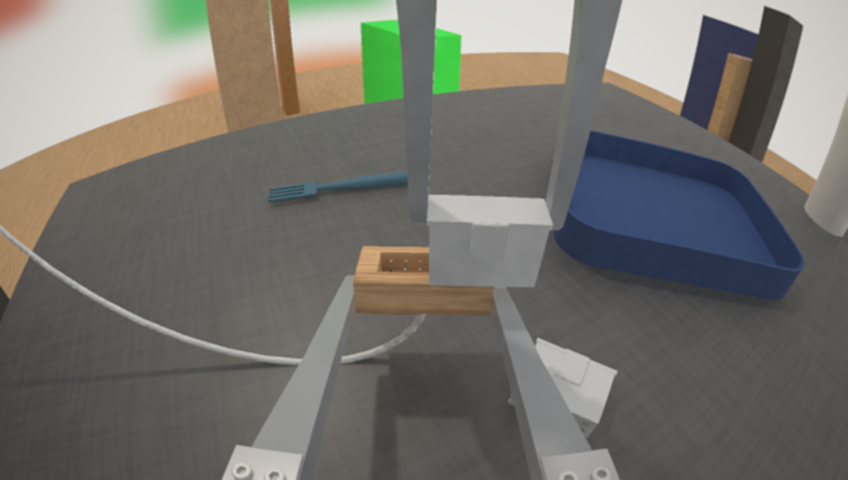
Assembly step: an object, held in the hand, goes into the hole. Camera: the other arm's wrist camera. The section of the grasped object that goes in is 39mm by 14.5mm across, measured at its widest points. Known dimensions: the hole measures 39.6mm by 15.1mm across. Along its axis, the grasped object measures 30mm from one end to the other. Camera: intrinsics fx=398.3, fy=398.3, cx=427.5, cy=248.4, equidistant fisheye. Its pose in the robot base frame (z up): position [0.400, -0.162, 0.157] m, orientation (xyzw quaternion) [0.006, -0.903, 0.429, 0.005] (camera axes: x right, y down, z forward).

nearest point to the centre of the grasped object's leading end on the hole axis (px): [428, 256]
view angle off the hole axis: 57°
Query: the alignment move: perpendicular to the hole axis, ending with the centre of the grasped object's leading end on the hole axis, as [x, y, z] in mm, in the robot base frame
[20.0, -11.2, -1.6]
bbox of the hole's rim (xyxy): [376, 251, 478, 273]
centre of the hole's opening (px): [427, 262]
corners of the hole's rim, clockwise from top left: [380, 251], [474, 253], [478, 273], [376, 272]
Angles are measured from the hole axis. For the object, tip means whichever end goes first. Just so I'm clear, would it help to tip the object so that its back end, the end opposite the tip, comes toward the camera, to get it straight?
No
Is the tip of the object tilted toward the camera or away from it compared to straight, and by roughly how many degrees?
Away from the camera, 10°
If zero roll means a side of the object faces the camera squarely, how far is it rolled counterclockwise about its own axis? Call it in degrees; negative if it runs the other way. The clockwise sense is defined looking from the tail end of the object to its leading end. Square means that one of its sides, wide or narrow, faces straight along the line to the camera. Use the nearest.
9
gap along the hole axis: 2.8 mm
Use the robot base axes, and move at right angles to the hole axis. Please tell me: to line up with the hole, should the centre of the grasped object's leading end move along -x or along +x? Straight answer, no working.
+x
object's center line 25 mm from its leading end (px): [487, 220]
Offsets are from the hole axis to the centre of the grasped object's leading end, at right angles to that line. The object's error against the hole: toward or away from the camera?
Toward
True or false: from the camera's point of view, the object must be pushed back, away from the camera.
True
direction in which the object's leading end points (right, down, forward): [-0.01, 0.75, 0.66]
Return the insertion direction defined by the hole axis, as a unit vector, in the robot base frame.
[0.00, 0.15, -0.99]
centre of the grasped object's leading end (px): [481, 273]
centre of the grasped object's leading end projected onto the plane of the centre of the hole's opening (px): [480, 278]
